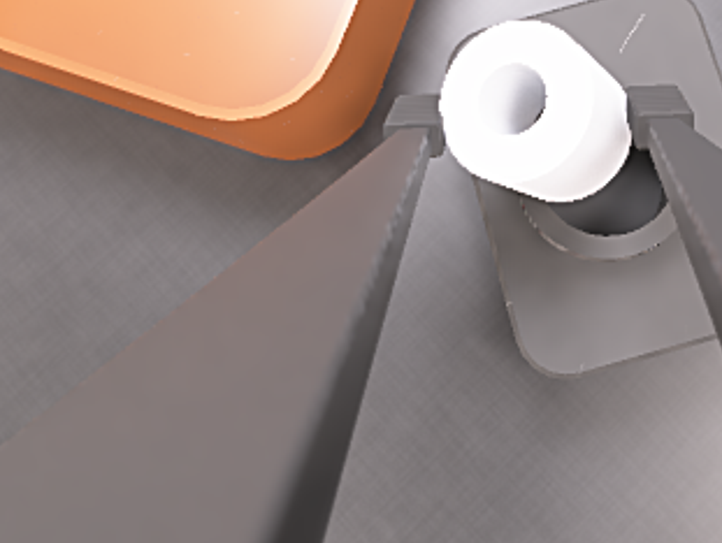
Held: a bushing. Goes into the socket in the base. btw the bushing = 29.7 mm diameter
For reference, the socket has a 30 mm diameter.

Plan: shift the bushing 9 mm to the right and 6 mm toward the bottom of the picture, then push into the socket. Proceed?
No. Swing the bushing's tail end 20.7° to the right, pivoting on its bottom. Then make that move, and guide it straight in.
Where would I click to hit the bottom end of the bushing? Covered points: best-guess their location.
(562, 130)
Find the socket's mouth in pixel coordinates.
(606, 166)
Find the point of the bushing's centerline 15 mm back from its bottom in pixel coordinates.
(536, 114)
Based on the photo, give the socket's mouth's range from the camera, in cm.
17.5 cm
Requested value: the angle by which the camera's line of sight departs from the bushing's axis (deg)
23.1
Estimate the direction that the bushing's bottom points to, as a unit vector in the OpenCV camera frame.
[0.37, 0.17, 0.91]
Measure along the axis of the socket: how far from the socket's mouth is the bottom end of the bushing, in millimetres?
Hard to tell from nearly end-on: probably 0 to 10 mm. A look from the side would settle it.
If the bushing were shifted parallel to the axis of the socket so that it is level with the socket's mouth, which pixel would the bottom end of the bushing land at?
(562, 137)
